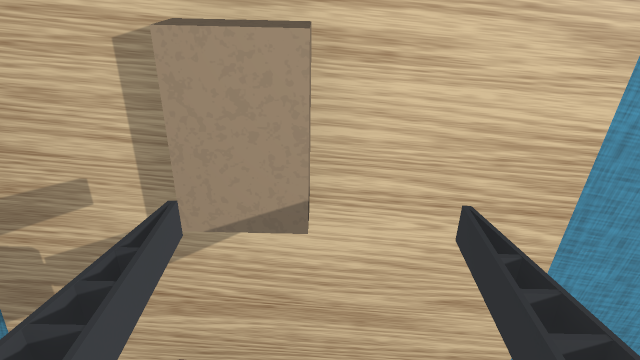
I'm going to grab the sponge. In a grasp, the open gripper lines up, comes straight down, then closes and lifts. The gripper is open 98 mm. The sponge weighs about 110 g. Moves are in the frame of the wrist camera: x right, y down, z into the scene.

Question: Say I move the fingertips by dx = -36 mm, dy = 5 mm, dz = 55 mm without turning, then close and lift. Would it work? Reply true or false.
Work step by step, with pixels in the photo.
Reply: Open fingertips: [143, 218] and [345, 222]
Their height above the table: 17 mm
Way in: clear.
The fingers overlap it by 9 mm from their tips.
Width at the pads: 58 mm
Once gripped, the pads press on it head-on.
Weight: about 110 g
Center of mass: [243, 131], 43 mm horizontally from the middle of where it's gripped
The pads can hold that.
Answer: true
